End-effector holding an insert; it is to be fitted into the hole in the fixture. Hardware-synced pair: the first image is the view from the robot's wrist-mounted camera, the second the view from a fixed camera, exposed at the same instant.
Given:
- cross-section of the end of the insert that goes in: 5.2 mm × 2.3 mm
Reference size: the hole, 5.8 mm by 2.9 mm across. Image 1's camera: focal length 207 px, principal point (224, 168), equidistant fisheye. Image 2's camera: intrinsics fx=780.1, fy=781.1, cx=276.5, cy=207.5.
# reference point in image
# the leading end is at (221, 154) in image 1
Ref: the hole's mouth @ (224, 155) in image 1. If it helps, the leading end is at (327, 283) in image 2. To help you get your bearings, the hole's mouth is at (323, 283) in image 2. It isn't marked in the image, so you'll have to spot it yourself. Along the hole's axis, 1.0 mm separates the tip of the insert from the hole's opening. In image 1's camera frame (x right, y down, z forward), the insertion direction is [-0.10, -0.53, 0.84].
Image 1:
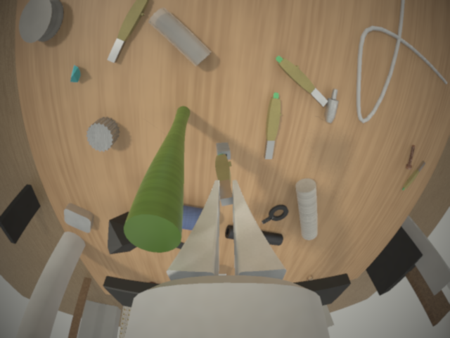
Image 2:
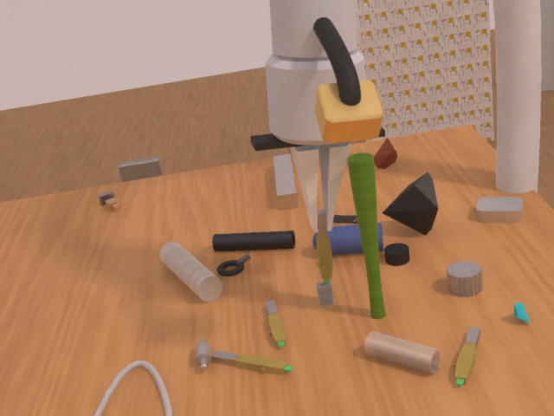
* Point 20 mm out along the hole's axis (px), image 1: (226, 167)
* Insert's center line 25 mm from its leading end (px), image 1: (222, 168)
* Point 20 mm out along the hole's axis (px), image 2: (320, 263)
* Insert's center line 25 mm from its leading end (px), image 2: (324, 257)
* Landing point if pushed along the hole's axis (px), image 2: (327, 284)
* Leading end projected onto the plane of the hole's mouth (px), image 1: (220, 154)
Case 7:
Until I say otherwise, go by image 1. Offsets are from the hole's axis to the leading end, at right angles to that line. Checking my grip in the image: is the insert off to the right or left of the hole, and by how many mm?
Left, 2 mm
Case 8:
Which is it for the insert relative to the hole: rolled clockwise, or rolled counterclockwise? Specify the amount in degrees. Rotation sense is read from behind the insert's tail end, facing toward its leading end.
Unclear from this view: somewhere between 26.0° clockwise and 20.0° counterclockwise. I'd look again from closer, or from another side.
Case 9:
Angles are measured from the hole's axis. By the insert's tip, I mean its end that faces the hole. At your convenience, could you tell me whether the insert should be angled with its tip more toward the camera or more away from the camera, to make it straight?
Toward
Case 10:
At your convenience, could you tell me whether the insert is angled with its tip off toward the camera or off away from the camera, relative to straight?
Away
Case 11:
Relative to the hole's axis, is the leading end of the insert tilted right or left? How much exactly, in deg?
1.1° right
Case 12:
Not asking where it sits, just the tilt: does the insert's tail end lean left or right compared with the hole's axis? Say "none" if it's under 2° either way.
none
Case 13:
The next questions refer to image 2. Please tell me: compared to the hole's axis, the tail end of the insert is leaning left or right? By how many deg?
2.0° right
